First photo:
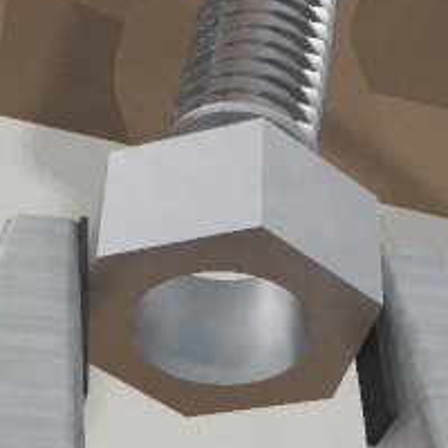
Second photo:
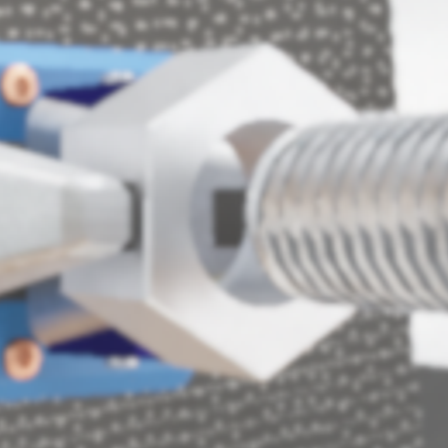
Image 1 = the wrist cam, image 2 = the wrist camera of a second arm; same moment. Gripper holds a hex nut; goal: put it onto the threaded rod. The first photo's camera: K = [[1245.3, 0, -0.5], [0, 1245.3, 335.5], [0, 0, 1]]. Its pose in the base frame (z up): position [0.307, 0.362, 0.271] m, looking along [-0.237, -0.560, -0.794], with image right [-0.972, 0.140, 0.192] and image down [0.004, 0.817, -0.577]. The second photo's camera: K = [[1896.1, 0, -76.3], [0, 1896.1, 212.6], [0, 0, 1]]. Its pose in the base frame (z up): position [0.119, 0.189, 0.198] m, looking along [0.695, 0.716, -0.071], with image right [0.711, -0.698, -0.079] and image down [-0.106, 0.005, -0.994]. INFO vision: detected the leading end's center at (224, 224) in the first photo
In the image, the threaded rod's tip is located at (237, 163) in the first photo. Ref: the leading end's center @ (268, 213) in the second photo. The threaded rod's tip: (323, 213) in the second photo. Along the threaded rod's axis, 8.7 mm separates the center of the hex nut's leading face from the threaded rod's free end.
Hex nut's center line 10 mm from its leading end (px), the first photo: (221, 301)
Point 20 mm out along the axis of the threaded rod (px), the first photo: (208, 311)
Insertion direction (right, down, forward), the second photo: [0.37, 0.00, -0.93]
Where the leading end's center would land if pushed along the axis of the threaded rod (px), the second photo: (323, 213)
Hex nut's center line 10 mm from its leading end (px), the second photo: (200, 210)
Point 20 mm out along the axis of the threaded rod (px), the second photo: (202, 213)
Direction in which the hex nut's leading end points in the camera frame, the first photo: [0.14, -0.79, 0.60]
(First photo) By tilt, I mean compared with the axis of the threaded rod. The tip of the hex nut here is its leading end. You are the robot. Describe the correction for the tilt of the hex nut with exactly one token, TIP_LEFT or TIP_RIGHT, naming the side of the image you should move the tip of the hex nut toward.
TIP_RIGHT
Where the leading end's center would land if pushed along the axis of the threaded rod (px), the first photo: (236, 163)
